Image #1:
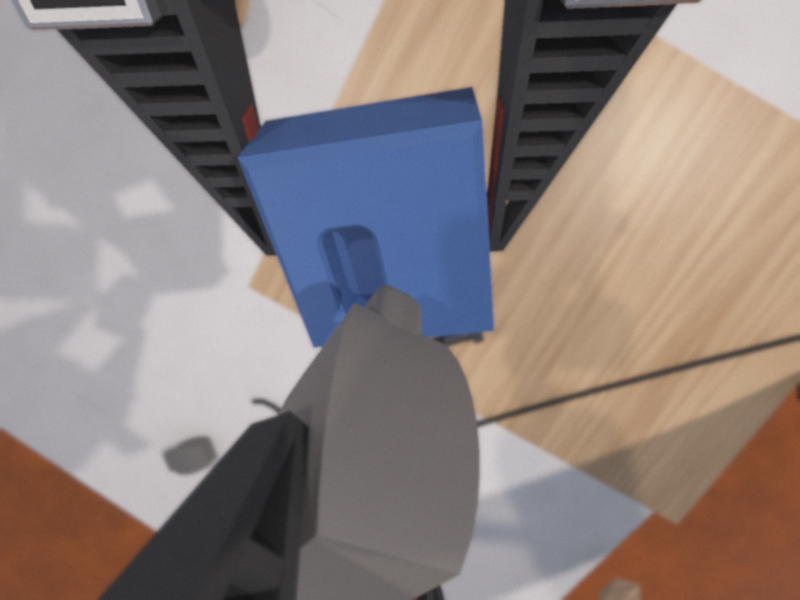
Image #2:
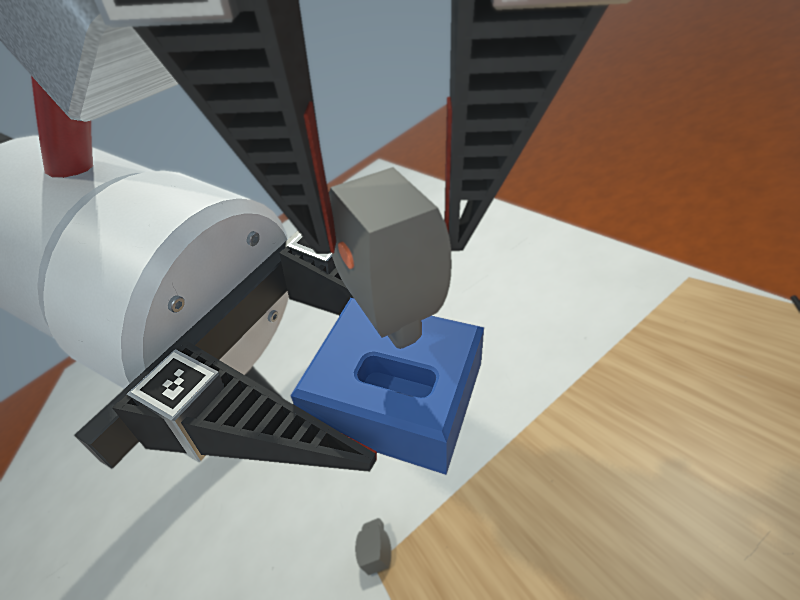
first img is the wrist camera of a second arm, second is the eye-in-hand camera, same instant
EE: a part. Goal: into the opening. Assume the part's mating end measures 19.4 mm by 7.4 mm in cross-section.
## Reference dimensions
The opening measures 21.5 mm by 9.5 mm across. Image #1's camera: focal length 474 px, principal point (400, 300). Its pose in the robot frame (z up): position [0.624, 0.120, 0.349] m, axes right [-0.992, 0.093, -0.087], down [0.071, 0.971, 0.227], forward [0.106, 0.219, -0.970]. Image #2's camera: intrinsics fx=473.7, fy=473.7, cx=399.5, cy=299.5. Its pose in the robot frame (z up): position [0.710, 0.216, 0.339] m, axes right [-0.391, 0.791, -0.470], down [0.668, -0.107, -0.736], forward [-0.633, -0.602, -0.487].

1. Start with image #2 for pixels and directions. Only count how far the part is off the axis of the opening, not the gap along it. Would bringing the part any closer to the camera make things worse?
No

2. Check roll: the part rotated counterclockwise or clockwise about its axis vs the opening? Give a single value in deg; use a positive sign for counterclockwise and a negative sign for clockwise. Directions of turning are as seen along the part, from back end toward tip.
-41

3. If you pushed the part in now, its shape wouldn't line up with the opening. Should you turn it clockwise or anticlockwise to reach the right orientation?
Turn it anticlockwise.

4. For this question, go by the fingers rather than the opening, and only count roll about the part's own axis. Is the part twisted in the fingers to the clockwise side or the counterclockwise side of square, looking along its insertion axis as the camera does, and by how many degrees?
the counterclockwise side, 30 degrees

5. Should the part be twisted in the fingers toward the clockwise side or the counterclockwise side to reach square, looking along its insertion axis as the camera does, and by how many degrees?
the clockwise side, 30 degrees

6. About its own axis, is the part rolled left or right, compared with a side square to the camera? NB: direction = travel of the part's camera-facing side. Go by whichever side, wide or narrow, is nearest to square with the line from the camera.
Right

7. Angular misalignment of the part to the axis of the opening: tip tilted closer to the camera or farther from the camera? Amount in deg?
1° farther

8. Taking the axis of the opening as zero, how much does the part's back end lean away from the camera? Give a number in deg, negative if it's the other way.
-1

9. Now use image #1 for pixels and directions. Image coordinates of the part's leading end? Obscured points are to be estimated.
(374, 322)

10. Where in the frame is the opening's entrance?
(357, 278)

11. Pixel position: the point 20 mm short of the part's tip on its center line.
(363, 427)

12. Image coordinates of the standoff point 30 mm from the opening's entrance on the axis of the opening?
(334, 406)

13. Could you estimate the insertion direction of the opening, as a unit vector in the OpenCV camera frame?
[0.04, -0.63, 0.77]

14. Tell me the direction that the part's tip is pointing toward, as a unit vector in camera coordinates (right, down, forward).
[0.03, -0.65, 0.76]

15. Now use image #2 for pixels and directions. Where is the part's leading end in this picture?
(393, 324)

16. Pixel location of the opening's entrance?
(396, 374)

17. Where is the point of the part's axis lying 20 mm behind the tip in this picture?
(388, 266)

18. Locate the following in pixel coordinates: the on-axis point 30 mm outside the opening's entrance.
(386, 295)

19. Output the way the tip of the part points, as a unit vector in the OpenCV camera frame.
[0.05, 0.70, 0.71]

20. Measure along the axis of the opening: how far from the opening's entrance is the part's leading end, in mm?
14.6 mm

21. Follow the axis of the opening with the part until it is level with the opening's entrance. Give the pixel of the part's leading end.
(397, 359)

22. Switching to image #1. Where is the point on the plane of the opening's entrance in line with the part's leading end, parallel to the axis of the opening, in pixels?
(380, 270)

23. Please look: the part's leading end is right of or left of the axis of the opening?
Right

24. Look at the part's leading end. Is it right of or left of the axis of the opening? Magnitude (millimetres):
4.1 mm right
